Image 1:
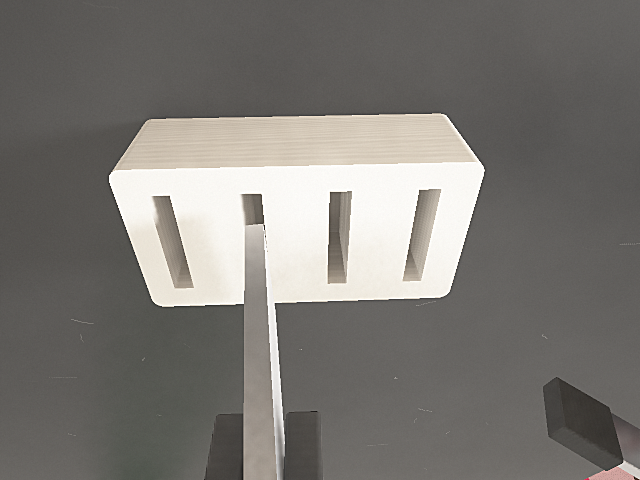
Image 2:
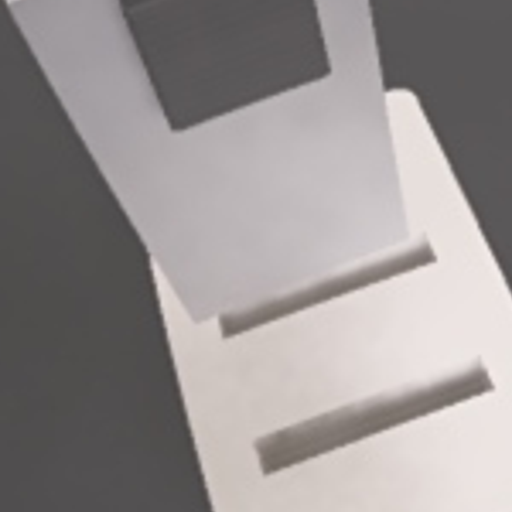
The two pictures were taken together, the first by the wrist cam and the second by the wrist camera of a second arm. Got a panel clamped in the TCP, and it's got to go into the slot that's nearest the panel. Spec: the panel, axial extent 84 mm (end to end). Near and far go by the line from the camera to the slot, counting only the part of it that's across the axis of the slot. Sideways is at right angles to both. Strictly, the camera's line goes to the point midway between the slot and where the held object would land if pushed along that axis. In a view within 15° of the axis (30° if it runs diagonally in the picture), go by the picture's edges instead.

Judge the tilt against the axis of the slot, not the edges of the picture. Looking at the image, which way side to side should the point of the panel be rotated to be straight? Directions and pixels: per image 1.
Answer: Right
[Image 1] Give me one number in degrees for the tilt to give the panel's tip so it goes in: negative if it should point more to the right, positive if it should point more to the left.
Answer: -5°
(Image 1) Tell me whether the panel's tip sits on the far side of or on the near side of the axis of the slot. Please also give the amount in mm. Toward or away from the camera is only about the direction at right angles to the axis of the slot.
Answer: Far side, 3.5 mm
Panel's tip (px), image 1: (261, 271)
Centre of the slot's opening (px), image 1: (256, 243)
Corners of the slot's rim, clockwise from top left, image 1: (238, 193), (261, 193), (270, 285), (251, 286)
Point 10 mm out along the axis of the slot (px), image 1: (254, 262)
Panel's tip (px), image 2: (297, 268)
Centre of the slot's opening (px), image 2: (325, 284)
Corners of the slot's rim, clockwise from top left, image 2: (214, 308), (425, 232), (438, 261), (223, 339)
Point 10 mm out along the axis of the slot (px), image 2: (314, 254)
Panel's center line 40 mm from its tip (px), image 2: (247, 137)
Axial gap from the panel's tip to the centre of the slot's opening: 10.7 mm
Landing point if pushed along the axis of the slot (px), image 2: (309, 300)
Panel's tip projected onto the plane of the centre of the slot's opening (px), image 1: (263, 251)
